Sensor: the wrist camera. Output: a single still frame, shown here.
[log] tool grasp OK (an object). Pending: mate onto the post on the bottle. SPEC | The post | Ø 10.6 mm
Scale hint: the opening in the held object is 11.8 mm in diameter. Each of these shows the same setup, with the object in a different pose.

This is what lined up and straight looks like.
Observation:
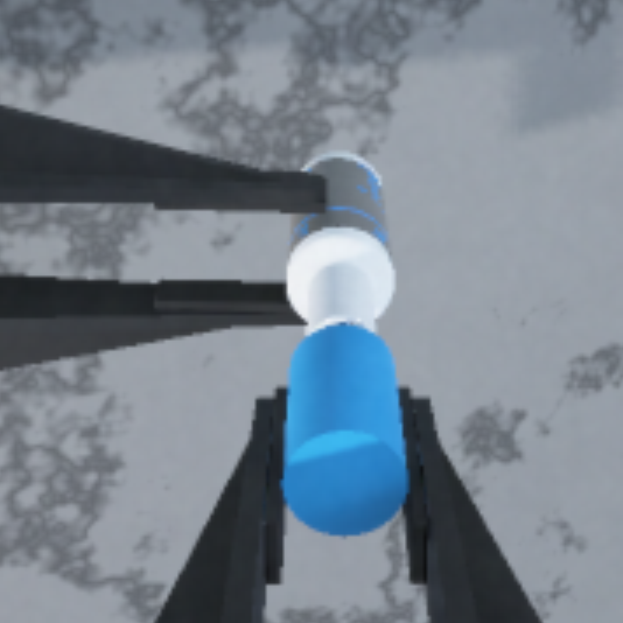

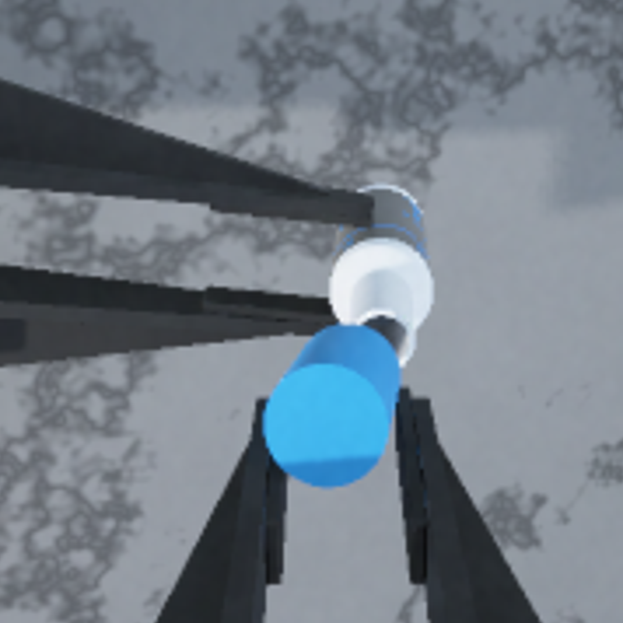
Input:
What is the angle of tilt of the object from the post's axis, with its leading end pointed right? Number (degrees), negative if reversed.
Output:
5
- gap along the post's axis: 12 mm

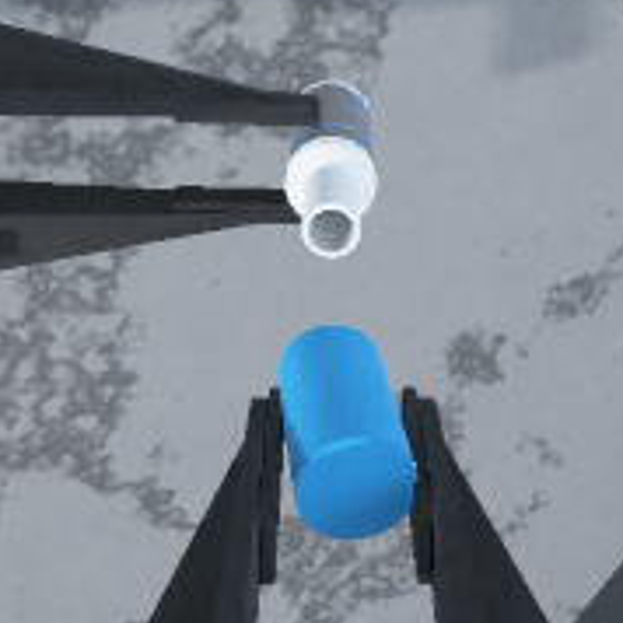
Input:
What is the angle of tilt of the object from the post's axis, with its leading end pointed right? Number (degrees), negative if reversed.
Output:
-7
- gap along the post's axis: 44 mm

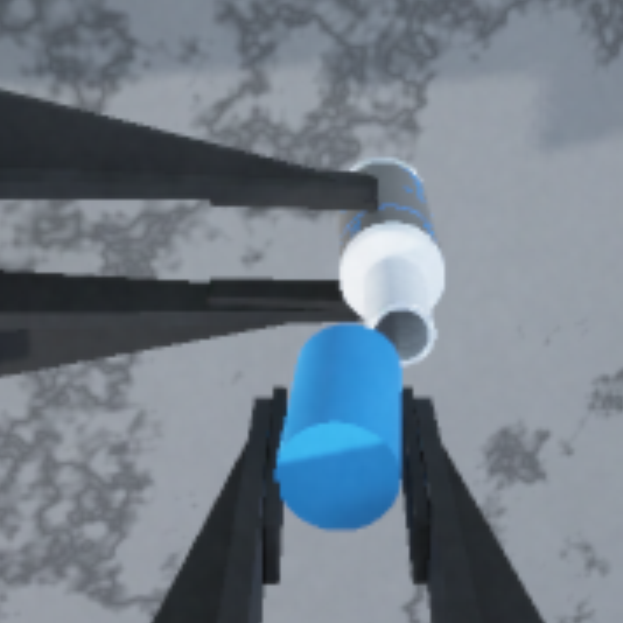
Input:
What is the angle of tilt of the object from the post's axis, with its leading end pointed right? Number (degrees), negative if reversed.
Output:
4
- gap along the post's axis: 11 mm

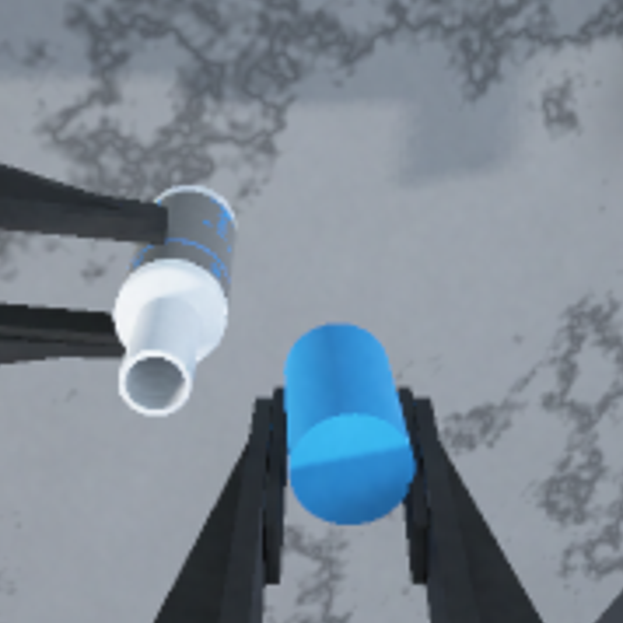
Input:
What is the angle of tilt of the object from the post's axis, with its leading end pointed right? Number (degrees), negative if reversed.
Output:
-1
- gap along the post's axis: 0 mm

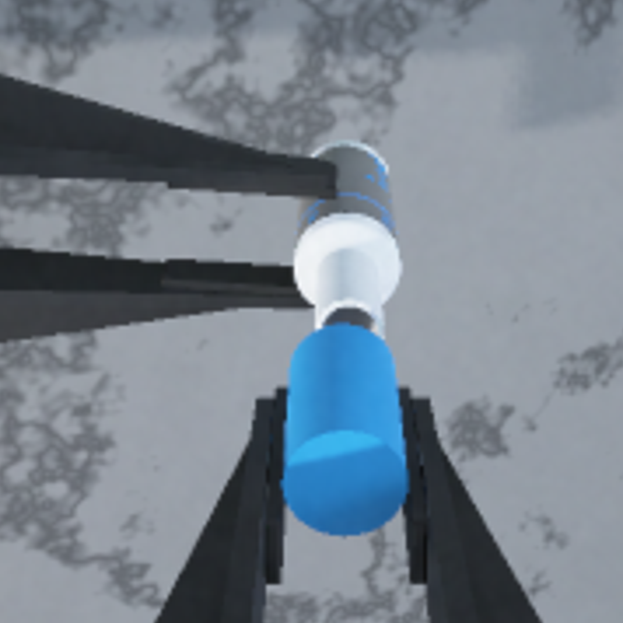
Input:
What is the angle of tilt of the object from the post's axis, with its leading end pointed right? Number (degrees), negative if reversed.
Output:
0
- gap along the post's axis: 10 mm

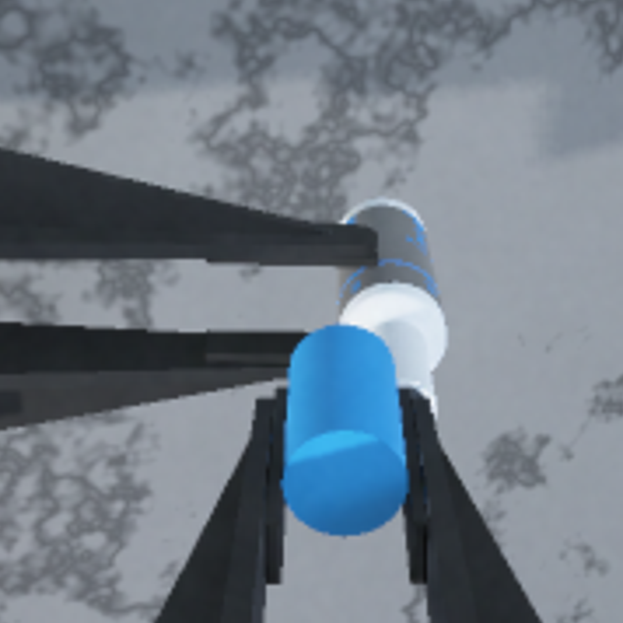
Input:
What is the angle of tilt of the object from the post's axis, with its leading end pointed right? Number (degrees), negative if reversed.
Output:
0
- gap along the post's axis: 3 mm

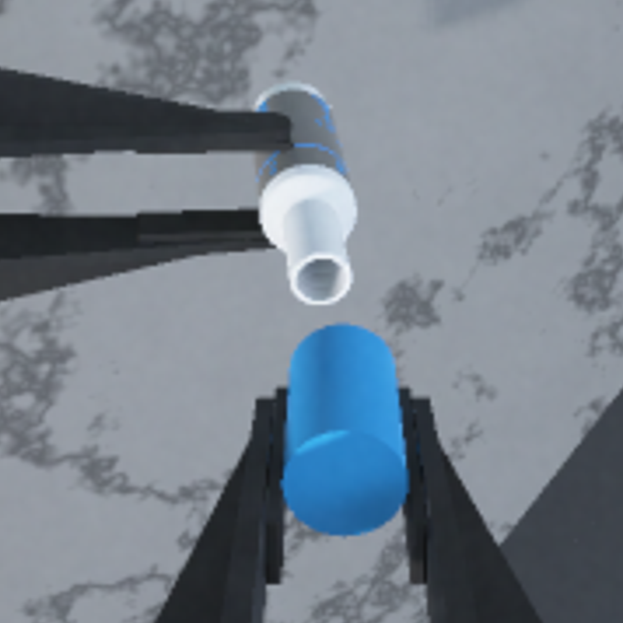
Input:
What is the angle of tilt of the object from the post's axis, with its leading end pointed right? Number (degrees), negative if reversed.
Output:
5
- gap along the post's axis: 31 mm
